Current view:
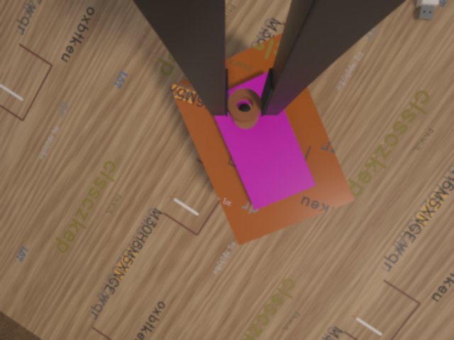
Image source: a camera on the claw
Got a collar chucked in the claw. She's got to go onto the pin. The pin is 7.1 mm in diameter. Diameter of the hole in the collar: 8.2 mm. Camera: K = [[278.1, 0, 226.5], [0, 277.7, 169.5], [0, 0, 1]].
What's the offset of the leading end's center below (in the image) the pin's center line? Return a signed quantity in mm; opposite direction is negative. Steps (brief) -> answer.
Leading end at (244, 108), pin at (244, 109)
Gap along the axis ≈ 13.4 mm
Pushed straight on, it lands at (244, 111)
Its miss has a component of 1.7 px down in the image
Scale that way ≈ 1.86 px/mm
Offset = 1.7 / 1.86 = 0.9 mm
Answer: 0.9
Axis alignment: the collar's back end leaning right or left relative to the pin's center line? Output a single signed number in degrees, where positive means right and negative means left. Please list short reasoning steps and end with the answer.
Leading end at (244, 108)
10 mm back along its center line: (245, 99)
If it were straight, that would be at (243, 104)
The difference has a component of 1.9 px right
At about 2.17 px/mm, that's 1.9 / 2.17 = 0.9 mm
Its back end leans asin(0.9 / 10) = 5° that way, so its leading end points left
Answer: 5
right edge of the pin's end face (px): (251, 109)
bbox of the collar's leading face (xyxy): [227, 92, 260, 123]
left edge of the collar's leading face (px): (227, 107)
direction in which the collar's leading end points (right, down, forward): [-0.01, 0.17, 0.99]
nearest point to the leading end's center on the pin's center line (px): (243, 106)
